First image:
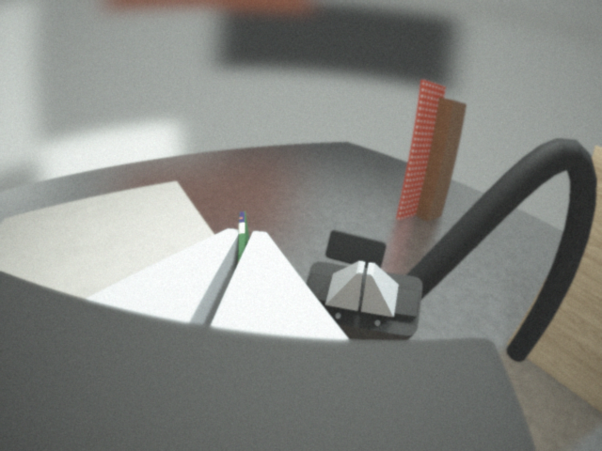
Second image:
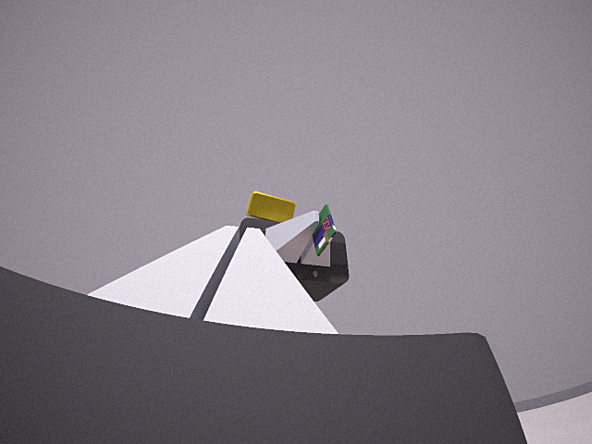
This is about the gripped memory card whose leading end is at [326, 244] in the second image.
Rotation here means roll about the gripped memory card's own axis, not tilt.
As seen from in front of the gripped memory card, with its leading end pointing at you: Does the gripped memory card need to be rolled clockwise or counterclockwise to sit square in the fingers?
Counterclockwise

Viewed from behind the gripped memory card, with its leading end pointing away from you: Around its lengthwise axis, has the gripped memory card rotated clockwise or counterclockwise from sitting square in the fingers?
Counterclockwise

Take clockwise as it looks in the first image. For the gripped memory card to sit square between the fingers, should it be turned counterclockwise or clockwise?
Clockwise

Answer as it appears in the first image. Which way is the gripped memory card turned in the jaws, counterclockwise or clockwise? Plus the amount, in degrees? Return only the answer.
10.1 degrees counterclockwise
